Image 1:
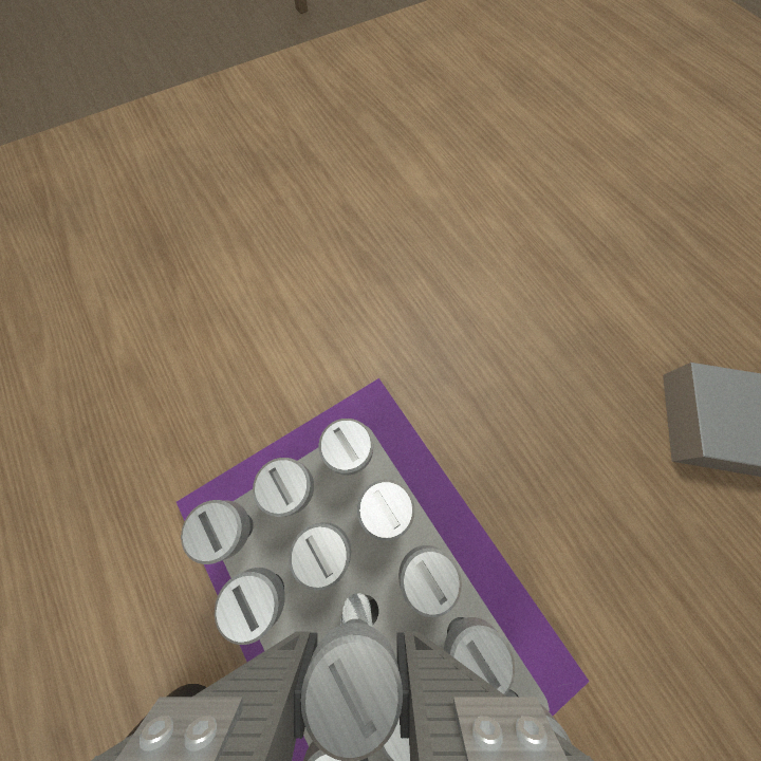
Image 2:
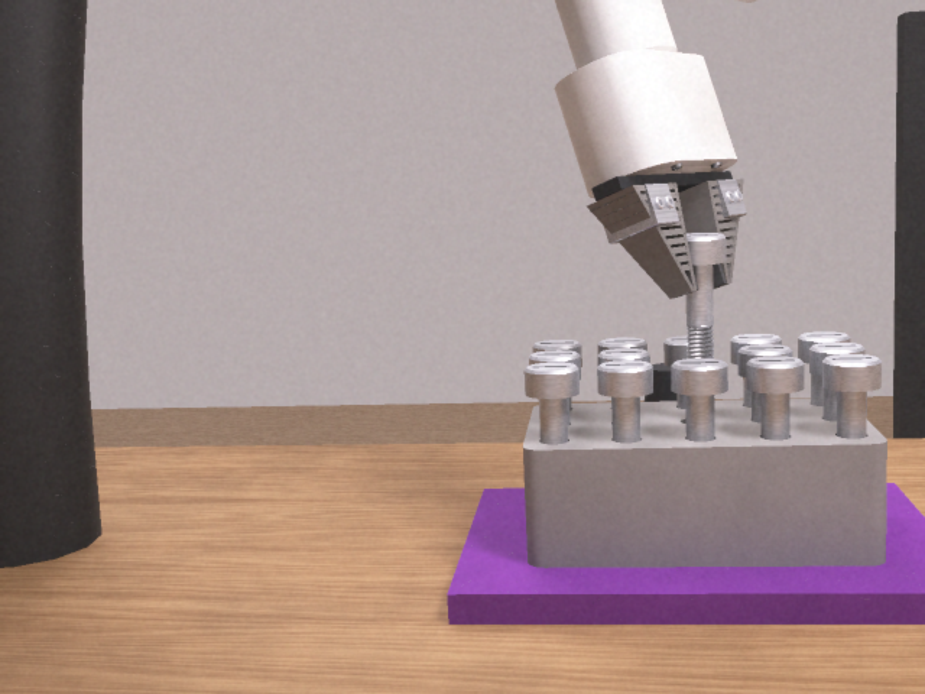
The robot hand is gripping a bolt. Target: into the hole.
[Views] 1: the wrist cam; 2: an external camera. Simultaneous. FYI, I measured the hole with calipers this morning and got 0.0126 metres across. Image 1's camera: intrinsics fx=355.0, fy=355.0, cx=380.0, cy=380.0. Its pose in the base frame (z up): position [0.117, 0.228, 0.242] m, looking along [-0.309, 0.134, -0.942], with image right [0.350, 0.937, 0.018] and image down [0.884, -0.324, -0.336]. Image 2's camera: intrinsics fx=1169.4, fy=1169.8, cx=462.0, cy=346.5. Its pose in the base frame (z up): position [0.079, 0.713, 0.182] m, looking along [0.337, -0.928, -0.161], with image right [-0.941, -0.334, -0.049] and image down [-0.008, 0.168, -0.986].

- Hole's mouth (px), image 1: (364, 611)
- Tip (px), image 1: (357, 608)
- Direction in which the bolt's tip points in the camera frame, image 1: [-0.05, 0.35, 0.94]
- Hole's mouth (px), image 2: (694, 421)
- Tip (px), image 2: (701, 414)
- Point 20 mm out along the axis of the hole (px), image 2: (694, 376)
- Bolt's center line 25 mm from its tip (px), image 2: (700, 358)
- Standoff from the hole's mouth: 2.8 mm
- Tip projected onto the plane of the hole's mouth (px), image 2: (701, 420)
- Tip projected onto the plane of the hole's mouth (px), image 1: (357, 606)

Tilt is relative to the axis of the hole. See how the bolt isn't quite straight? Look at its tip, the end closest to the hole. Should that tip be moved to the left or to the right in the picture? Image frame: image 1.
Right

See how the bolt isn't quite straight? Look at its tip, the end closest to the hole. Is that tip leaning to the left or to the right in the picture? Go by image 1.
Left

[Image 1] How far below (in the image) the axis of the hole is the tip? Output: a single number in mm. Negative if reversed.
-1.7

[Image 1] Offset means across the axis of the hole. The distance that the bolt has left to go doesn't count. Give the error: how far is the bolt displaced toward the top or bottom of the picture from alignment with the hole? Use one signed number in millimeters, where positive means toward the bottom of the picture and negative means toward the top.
-1.7 mm

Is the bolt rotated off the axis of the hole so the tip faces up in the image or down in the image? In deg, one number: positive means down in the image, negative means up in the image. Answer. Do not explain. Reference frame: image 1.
1

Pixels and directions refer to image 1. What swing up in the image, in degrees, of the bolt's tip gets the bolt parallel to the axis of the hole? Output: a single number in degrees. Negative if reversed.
1

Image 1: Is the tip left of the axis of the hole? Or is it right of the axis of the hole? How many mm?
3.1 mm left

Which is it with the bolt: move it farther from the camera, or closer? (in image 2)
Move it closer to the camera, 1.9 mm.
